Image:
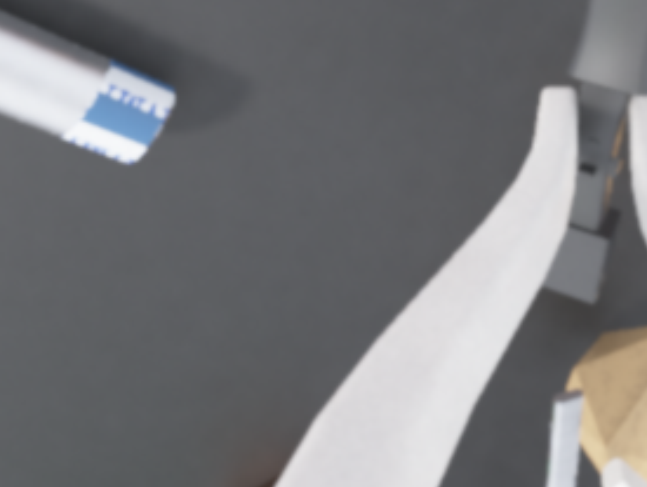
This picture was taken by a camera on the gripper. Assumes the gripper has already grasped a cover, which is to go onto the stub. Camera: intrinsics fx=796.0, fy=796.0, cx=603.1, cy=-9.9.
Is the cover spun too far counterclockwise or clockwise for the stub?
Clockwise
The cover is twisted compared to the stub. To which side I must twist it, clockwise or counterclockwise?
Counterclockwise
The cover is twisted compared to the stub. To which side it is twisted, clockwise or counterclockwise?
Clockwise
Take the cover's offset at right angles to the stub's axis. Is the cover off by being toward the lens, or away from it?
Away from the lens, 7.1 mm.
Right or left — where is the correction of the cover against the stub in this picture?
Right
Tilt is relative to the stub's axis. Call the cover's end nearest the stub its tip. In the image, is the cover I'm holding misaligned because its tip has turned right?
No
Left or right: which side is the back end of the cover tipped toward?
Right
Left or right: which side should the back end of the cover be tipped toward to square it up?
Left
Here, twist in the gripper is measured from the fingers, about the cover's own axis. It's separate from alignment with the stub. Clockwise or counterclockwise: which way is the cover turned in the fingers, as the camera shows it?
clockwise
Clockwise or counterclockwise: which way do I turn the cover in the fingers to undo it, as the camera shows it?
counterclockwise
